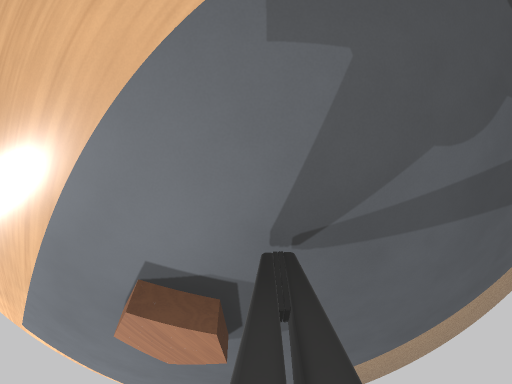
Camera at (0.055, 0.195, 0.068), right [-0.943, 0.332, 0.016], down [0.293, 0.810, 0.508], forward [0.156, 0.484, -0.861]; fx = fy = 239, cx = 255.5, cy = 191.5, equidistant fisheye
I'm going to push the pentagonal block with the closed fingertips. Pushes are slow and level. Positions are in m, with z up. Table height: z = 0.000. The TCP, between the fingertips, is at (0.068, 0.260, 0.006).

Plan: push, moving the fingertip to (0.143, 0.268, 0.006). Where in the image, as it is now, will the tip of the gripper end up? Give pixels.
(138, 296)

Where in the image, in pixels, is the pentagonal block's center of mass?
(172, 331)

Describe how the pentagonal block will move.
It slides, and turns counterclockwise by about 25° (seen from above).
